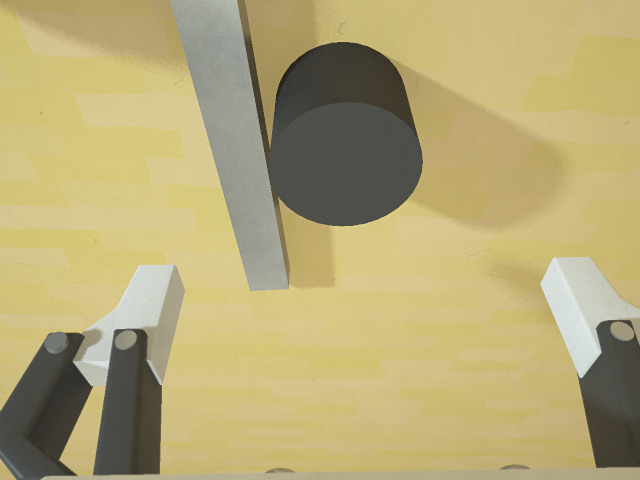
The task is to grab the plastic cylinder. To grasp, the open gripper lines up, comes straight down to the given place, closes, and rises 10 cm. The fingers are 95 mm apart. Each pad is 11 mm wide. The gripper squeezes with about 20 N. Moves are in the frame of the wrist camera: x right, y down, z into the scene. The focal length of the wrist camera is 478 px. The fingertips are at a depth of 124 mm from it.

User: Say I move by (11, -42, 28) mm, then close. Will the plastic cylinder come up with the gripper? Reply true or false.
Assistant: true

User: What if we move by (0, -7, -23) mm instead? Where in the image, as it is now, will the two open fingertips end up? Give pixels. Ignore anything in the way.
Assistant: (149, 254) and (597, 246)

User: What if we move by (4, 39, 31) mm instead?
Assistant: (220, 391) and (512, 386)

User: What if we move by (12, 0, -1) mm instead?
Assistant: (227, 279) and (596, 272)

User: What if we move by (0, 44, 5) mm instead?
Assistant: (186, 438) and (537, 433)
